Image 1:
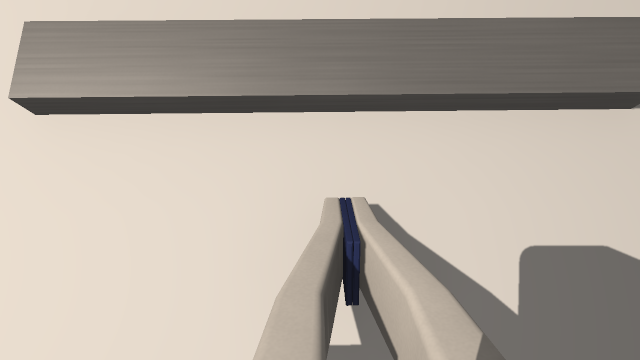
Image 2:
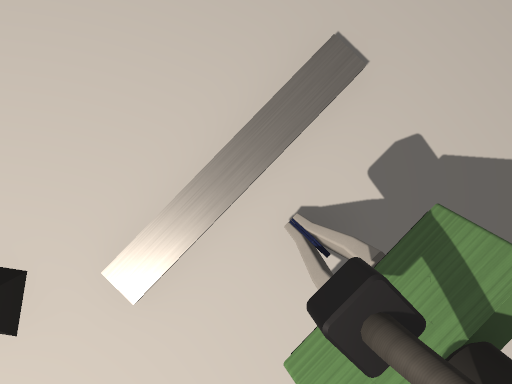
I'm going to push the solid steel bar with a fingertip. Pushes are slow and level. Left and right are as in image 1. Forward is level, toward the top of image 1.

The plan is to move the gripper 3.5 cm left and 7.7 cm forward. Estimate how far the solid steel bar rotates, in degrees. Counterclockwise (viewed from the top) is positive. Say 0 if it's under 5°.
-17

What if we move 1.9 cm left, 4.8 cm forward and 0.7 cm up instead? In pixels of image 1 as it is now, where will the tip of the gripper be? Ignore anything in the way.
[292, 91]
